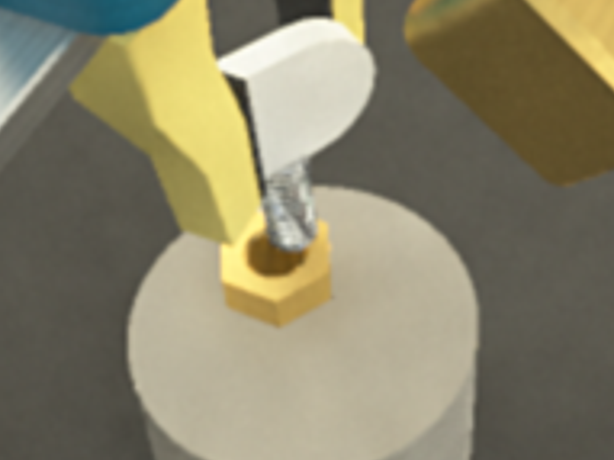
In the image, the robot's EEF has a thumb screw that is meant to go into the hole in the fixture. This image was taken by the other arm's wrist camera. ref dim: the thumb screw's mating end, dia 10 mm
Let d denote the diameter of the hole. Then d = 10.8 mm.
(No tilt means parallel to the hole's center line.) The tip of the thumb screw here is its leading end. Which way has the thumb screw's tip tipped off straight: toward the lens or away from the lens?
Away from the lens, by 2°.

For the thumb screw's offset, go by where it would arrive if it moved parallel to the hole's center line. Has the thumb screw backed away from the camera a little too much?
Yes

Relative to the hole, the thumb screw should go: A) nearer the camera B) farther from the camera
A

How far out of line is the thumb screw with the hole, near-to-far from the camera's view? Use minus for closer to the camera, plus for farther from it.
+3.9 mm

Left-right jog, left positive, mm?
3.5 mm

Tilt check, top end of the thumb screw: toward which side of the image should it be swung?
Right

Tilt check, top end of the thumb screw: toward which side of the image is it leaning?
Left

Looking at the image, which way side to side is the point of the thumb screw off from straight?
Right
